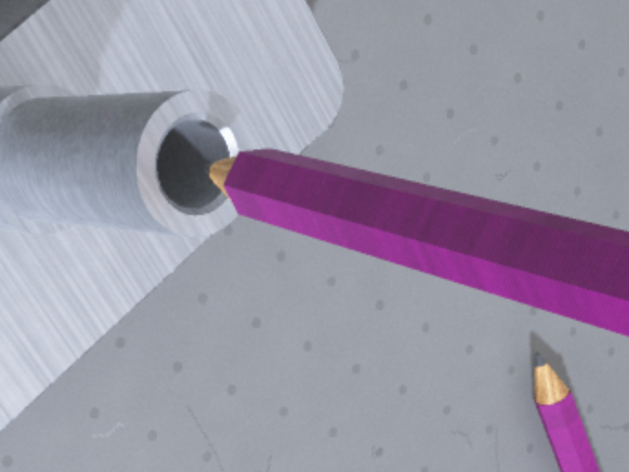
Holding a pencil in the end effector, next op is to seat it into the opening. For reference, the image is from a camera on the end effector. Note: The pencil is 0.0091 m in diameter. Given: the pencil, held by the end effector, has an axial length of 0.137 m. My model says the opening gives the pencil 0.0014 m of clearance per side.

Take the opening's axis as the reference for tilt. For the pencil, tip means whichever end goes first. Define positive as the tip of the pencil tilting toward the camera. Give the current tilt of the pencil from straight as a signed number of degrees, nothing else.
-3.9
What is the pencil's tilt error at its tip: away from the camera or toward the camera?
The tip is off by 3.9° away from the camera.
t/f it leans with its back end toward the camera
true
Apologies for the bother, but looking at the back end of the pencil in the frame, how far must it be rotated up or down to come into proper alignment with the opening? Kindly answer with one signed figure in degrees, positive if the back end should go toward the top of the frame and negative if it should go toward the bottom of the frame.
+6.8°
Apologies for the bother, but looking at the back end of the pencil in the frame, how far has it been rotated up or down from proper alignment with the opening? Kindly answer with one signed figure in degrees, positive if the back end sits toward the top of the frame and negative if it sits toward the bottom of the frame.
-6.8°
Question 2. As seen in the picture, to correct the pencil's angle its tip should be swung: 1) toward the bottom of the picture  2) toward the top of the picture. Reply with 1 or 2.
1
